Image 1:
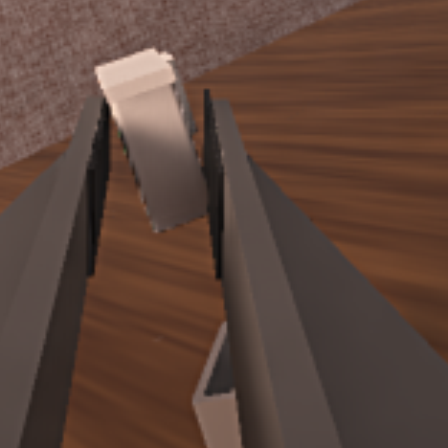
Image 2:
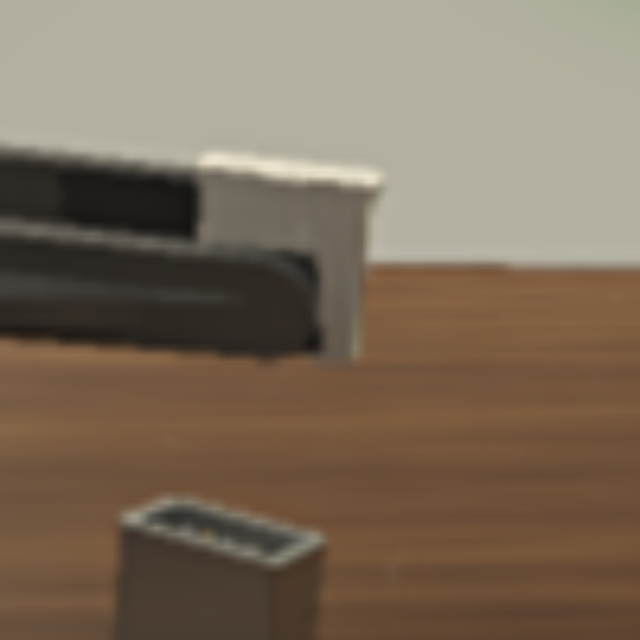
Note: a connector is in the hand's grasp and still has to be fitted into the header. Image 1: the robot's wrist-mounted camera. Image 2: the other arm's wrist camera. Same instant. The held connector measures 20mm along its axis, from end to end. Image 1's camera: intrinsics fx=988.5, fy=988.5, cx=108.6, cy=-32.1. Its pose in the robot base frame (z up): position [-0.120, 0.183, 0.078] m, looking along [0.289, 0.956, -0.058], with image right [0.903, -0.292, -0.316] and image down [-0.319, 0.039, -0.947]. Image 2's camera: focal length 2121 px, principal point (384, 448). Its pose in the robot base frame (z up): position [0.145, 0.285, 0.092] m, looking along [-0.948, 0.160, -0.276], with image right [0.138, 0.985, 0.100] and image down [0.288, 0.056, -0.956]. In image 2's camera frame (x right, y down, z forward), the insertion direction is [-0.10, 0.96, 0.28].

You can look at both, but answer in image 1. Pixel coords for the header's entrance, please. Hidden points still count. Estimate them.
(248, 353)
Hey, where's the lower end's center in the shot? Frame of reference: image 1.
(176, 204)
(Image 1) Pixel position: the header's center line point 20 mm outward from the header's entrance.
(201, 214)
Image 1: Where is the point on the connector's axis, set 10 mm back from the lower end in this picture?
(153, 136)
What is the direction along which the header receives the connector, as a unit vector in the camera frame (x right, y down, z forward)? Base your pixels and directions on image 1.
[0.32, 0.95, 0.06]
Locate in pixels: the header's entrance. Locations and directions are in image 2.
(223, 528)
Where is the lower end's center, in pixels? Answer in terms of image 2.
(276, 346)
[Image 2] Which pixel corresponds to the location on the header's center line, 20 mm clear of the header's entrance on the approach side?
(237, 357)
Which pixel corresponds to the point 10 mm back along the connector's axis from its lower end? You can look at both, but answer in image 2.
(283, 258)
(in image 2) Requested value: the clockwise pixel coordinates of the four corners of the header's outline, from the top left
(133, 519), (177, 501), (313, 538), (272, 557)
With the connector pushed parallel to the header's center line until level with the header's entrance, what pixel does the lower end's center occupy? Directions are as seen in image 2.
(260, 526)
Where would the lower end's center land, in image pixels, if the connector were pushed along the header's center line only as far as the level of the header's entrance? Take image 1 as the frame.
(224, 348)
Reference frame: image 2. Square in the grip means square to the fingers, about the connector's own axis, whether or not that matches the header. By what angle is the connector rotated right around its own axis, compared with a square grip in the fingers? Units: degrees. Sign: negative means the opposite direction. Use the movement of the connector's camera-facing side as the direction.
8
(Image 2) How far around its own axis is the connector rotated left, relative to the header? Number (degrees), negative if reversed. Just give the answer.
-23
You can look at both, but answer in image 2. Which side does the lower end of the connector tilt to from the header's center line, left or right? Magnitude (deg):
0°
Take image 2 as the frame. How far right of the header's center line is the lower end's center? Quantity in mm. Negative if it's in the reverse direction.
4.1
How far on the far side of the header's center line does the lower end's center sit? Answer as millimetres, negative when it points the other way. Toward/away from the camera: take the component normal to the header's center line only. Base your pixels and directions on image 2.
2.1
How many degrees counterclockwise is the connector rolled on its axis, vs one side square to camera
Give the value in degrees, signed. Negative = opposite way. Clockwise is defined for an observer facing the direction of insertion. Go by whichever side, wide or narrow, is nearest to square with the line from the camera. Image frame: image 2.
-7
